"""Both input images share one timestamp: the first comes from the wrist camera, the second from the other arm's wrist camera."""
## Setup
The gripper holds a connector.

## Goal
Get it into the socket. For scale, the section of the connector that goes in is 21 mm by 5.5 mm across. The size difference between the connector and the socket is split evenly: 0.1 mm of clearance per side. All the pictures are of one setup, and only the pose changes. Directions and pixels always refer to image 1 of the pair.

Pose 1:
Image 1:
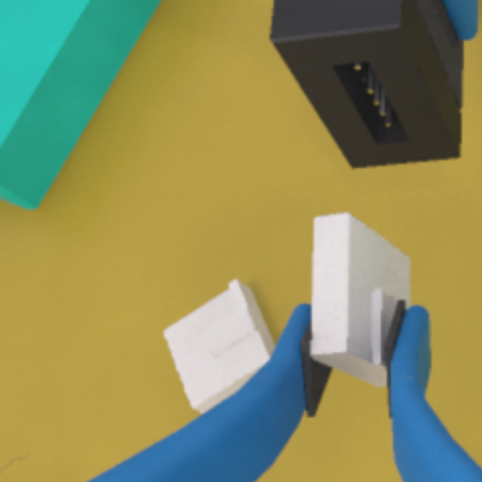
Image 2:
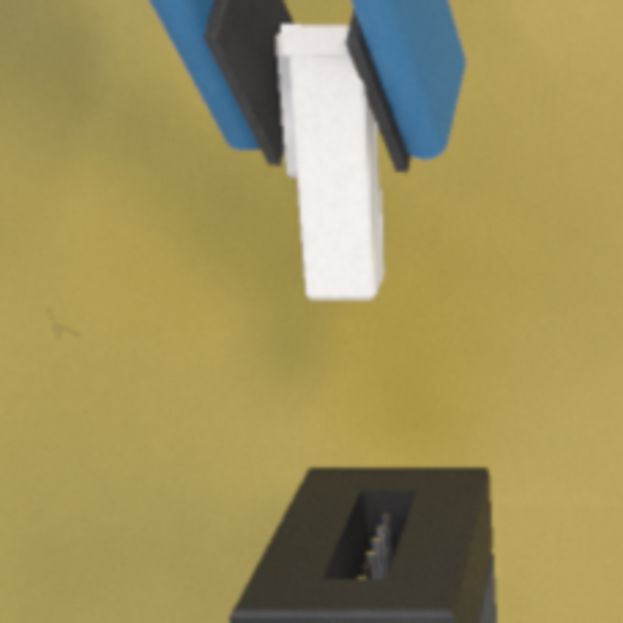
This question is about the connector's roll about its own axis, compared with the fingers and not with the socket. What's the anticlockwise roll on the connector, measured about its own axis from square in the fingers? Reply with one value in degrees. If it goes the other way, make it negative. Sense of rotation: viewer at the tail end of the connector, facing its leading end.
17

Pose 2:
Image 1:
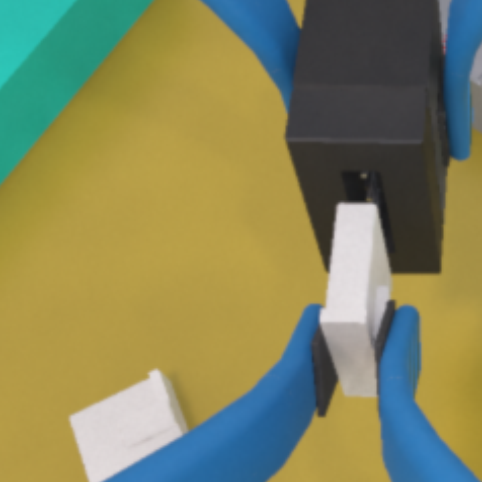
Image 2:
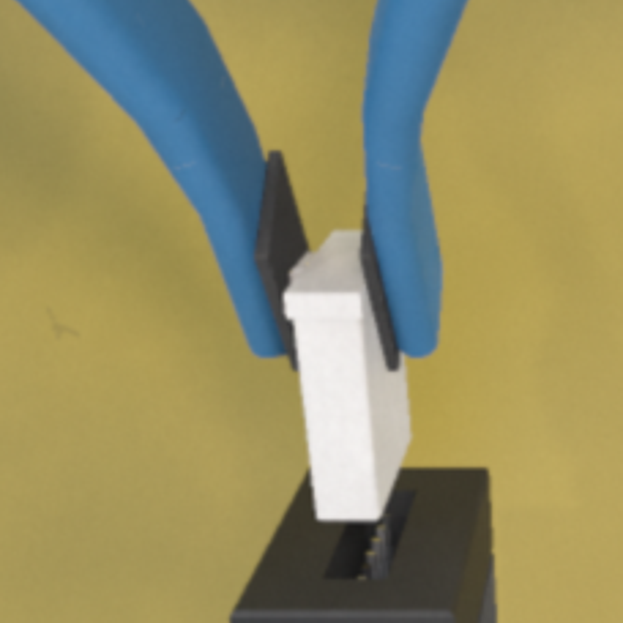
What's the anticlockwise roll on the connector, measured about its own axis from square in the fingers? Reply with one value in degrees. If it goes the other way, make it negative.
0

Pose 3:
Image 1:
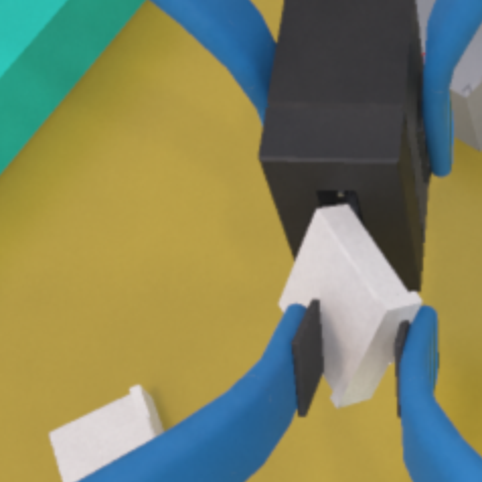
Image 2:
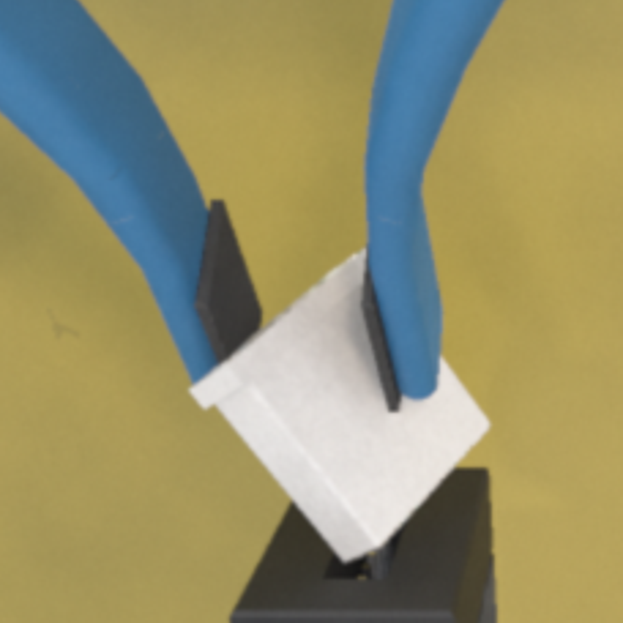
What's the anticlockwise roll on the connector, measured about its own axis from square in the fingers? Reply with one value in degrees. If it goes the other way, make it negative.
-29

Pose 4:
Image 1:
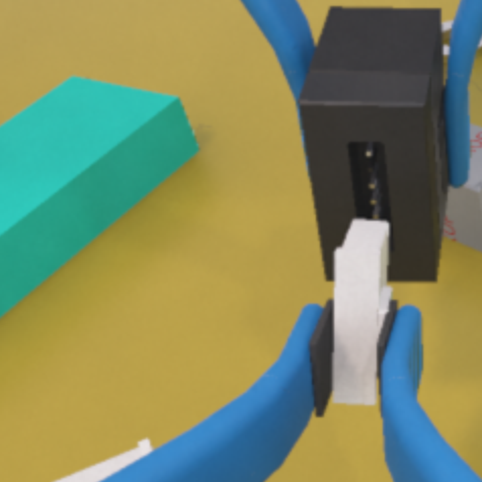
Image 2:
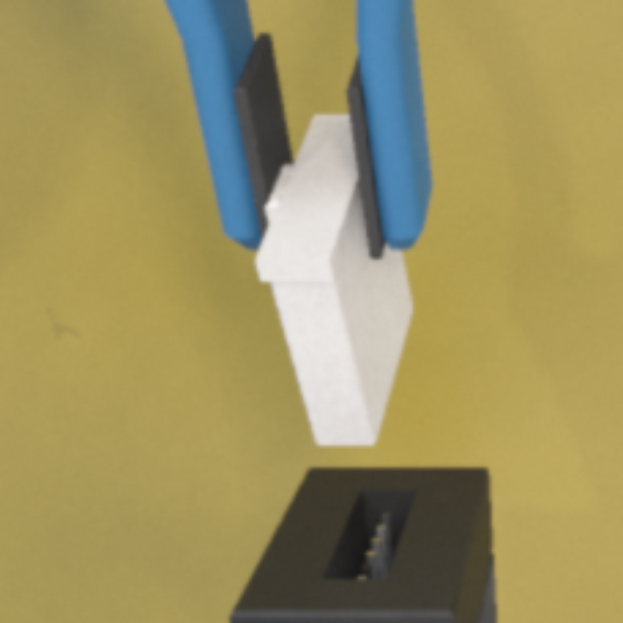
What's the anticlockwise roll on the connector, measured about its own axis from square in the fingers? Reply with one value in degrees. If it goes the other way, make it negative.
-4

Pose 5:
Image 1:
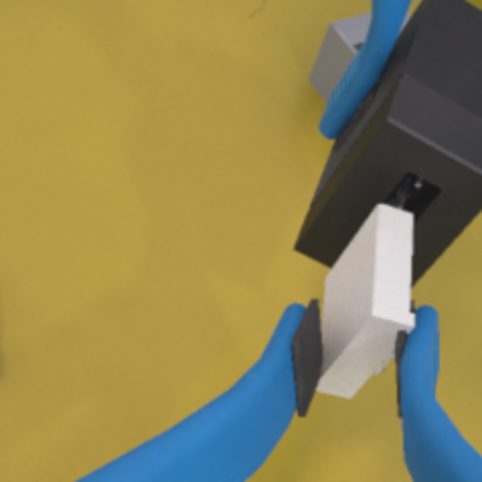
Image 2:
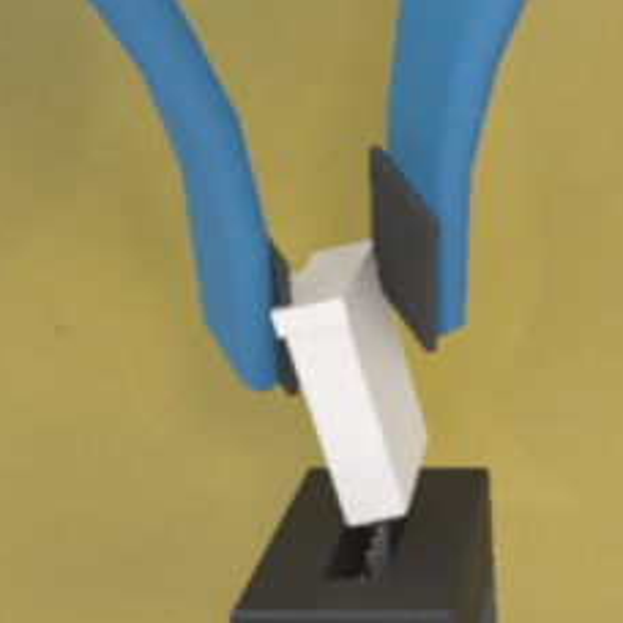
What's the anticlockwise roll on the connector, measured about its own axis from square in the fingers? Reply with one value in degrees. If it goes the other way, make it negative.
-30
